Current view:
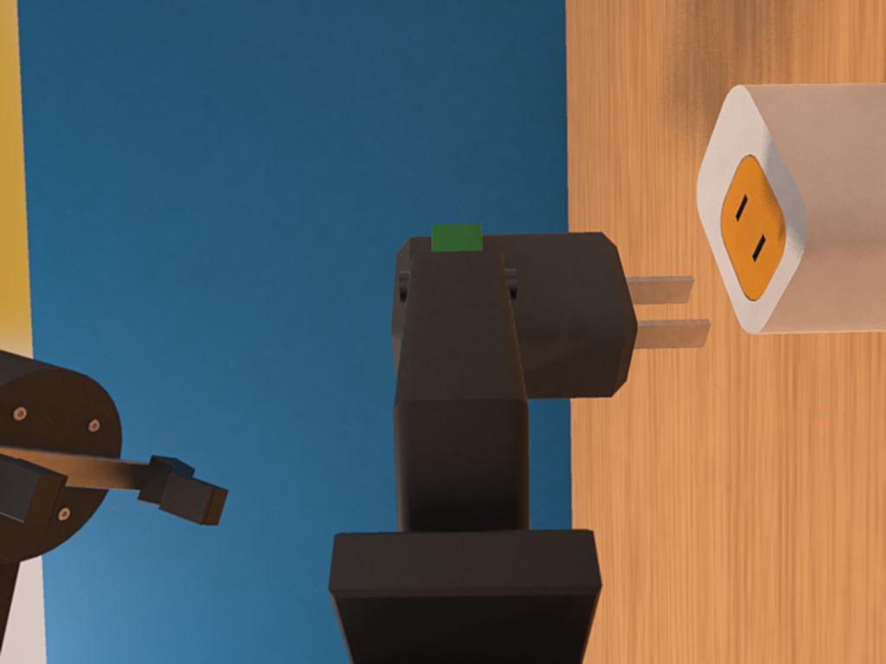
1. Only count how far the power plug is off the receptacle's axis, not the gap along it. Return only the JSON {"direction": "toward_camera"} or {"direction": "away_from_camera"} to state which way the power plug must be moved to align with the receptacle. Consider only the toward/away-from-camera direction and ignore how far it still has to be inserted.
{"direction": "away_from_camera"}

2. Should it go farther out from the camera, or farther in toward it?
Farther out from the camera, 16 mm.

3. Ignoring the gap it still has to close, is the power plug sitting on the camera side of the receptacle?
Yes

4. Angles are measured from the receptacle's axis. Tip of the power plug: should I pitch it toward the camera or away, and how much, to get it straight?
Away, 3°

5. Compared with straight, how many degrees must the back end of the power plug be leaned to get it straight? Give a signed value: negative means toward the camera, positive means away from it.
-3°

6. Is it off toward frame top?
No

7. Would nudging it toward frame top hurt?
No

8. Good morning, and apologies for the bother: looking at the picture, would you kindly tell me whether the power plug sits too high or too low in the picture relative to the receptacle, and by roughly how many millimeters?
Too low, by 17 mm
